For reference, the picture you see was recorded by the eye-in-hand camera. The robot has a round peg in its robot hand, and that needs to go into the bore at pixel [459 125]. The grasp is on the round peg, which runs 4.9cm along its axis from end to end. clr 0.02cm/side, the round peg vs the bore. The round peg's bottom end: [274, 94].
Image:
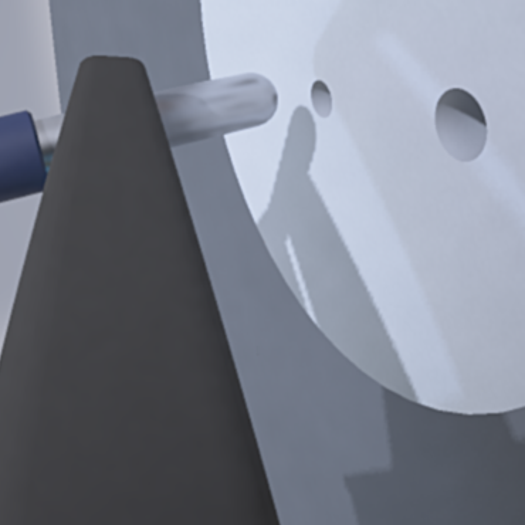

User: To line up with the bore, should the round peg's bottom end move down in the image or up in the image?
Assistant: Down
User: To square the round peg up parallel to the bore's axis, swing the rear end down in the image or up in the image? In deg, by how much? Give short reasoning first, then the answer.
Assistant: Tip at [274, 94]
30 mm back along its center line: [64, 143]
If it were straight, that would be at [64, 138]
The difference has a component of 4.6 px down in the image
At about 7.88 px/mm, that's 4.6 / 7.88 = 0.6 mm
Its rear end leans asin(0.6 / 30) = 1° that way, so its tip points up in the image
Final answer: 1° up
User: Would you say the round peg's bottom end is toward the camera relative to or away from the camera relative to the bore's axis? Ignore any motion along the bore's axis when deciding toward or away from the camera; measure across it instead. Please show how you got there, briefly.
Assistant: Tip at [274, 94], bore at [459, 125]
Gap along the axis ≈ 6.8 mm
Pushed straight in, it lands at [314, 86]
Its miss has a component of 131.7 px away from the camera
Scale that way ≈ 4.76 px/mm
Offset = 131.7 / 4.76 = 27.7 mm
Final answer: Away
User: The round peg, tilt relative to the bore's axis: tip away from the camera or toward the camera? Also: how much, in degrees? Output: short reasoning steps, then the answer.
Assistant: If it were straight, the round peg would be seen about 62° from end-on
It's seen about 64° from end-on
Its rear end leans 64 - 62 = 2° away from the camera, so its tip points toward the camera
Final answer: 2° toward
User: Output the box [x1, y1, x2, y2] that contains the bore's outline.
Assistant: [434, 87, 486, 161]
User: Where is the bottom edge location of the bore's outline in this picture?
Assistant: [466, 161]
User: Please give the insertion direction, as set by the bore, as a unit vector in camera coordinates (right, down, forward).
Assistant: [0.95, -0.22, 0.24]
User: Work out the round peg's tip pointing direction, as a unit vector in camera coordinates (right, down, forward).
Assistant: [0.95, -0.24, 0.20]
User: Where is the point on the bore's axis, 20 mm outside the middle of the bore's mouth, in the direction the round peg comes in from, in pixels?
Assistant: [306, 166]
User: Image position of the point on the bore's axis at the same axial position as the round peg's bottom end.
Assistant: [414, 137]
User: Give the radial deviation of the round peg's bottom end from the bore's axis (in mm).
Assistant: 28.9
